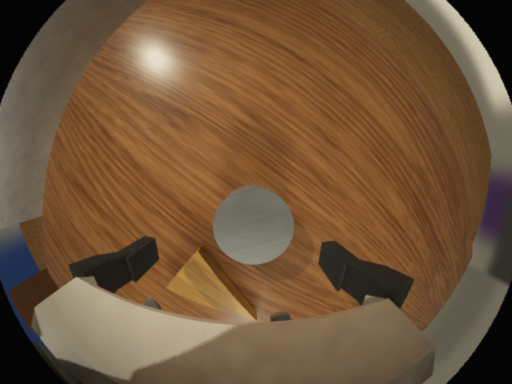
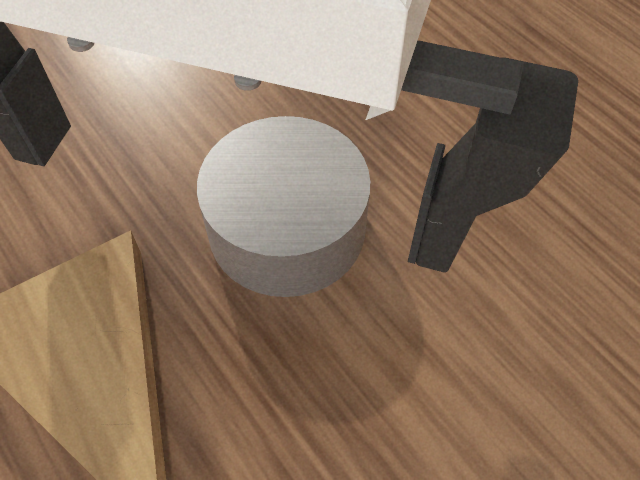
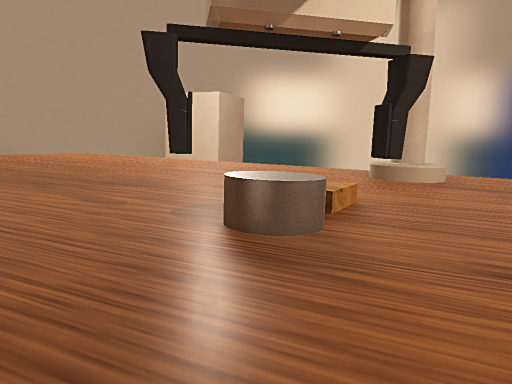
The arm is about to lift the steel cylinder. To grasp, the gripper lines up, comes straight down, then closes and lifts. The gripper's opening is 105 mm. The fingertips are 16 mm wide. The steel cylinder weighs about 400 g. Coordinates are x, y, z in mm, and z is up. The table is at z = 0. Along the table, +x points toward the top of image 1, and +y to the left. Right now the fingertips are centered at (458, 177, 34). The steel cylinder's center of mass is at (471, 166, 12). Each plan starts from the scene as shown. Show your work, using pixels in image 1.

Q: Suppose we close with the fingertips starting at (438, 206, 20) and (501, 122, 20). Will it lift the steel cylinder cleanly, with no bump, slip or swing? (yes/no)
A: Open fingertips: (200, 268) and (320, 181)
Their height above the table: 20 mm
Way in: clear.
The fingers overlap it by 5 mm from their tips.
Width at the pads: 50 mm
Once gripped, the pads press on it head-on.
Weight: about 400 g
Center of mass: (253, 223), 3 mm horizontally from the middle of where it's gripped
The pads can hold that.
Answer: yes

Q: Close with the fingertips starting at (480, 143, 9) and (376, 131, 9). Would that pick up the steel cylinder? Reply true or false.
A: Open fingertips: (285, 209) and (290, 312)
Their height above the table: 9 mm
Way in: a finger hits the steel cylinder at (278, 214).
Answer: false

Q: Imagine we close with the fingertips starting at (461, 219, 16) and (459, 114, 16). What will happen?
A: Open fingertips: (181, 236) and (323, 237)
Their height above the table: 16 mm
Way in: clear.
The fingers overlap it by 9 mm from their tips.
Width at the pads: 49 mm
Once gripped, the pads press on it about 10° from head-on.
Weight: about 400 g
Center of mass: (253, 223), 11 mm horizontally from the middle of where it's gripped
The pads can hold that.
Answer: It's held firmly, and lifts cleanly.

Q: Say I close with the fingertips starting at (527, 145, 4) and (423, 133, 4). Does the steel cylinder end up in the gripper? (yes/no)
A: Open fingertips: (282, 143) and (292, 272)
Their height above the table: 4 mm
Way in: clear.
The fingers overlap it by 21 mm from their tips.
They meet a corner or a slope.
That's too steep for friction to hold.
Answer: no

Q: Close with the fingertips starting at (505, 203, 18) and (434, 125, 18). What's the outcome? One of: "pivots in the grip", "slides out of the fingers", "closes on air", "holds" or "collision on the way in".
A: Open fingertips: (196, 175) and (307, 269)
Their height above the table: 18 mm
Way in: clear.
The fingers overlap it by 7 mm from their tips.
Width at the pads: 51 mm
Once gripped, the pads press on it head-on.
Weight: about 400 g
Center of mass: (253, 223), 1 mm horizontally from the middle of where it's gripped
The pads can hold that.
Answer: holds
